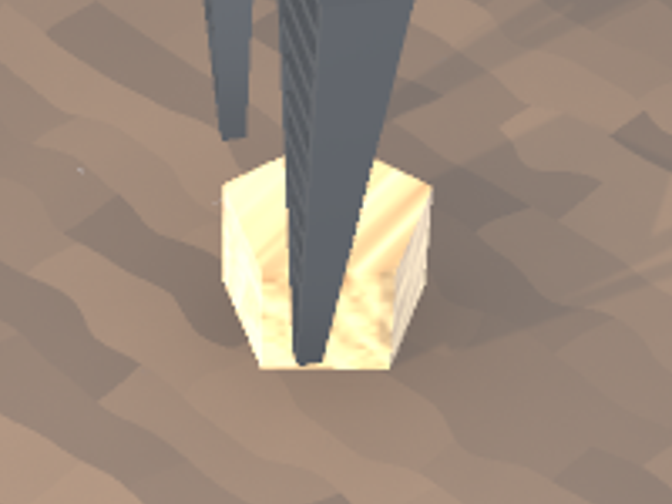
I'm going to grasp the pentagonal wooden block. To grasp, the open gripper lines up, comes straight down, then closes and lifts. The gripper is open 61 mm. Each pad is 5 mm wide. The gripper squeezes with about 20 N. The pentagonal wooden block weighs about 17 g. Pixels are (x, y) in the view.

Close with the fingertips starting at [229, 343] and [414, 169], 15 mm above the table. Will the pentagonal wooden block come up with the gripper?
Yes.
